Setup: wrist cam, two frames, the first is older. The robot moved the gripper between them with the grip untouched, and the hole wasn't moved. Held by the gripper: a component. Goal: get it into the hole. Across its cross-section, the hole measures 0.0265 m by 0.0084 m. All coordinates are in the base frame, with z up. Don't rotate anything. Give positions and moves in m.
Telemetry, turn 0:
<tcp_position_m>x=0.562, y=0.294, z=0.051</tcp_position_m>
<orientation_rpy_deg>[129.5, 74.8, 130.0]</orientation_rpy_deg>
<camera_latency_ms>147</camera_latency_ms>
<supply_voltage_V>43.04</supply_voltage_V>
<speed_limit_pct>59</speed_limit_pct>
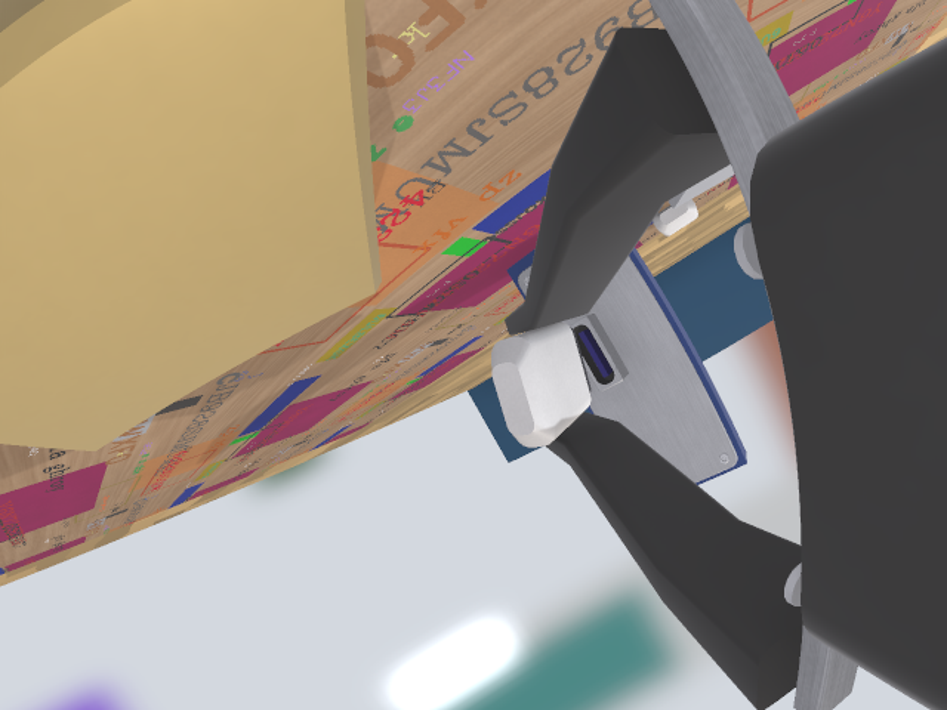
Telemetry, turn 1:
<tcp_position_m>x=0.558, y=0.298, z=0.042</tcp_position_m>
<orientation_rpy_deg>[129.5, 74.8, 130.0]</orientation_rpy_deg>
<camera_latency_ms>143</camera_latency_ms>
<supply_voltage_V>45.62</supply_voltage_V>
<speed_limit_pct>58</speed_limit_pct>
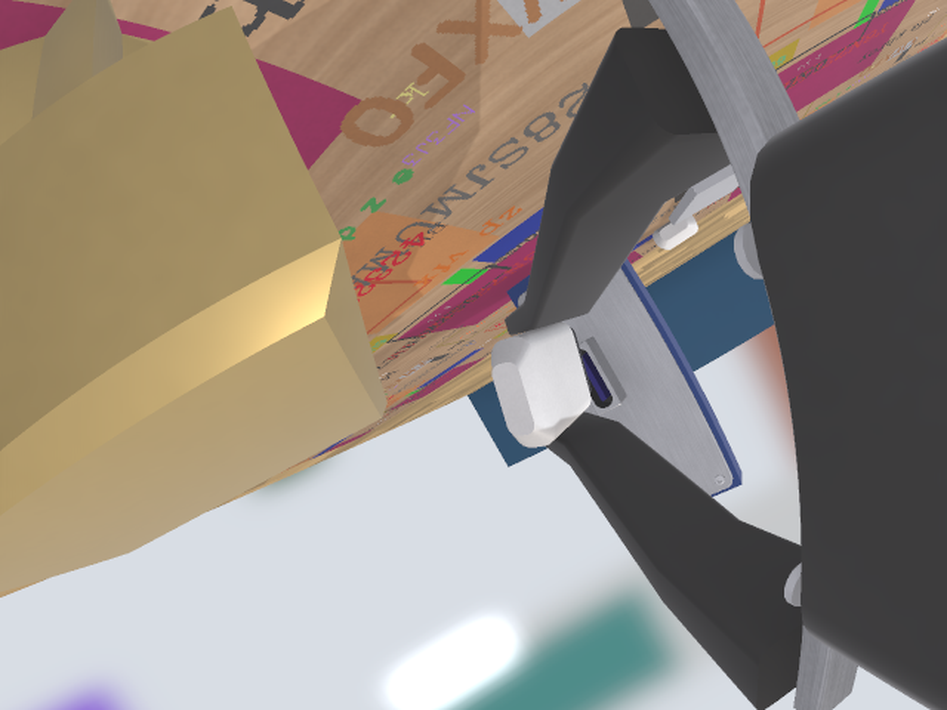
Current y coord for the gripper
0.298 m

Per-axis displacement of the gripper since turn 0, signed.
x=-0.004, y=0.004, z=-0.009

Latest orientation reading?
[129.5, 74.8, 130.0]
